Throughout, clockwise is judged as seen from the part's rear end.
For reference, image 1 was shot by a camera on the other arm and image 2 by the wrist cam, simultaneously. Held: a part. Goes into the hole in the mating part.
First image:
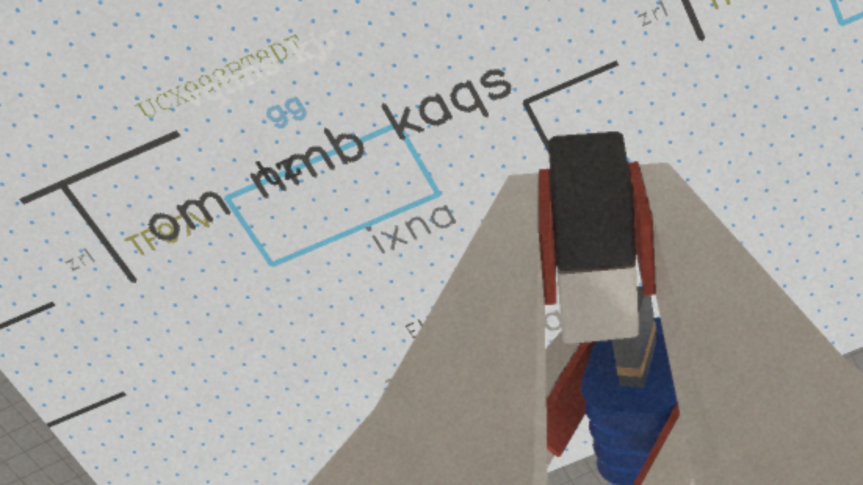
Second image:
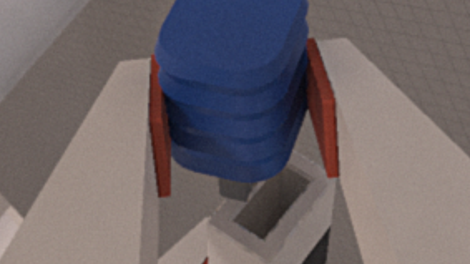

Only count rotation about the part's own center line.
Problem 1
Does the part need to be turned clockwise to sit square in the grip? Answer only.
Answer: No
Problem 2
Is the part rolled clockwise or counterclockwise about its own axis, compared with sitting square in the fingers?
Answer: Clockwise
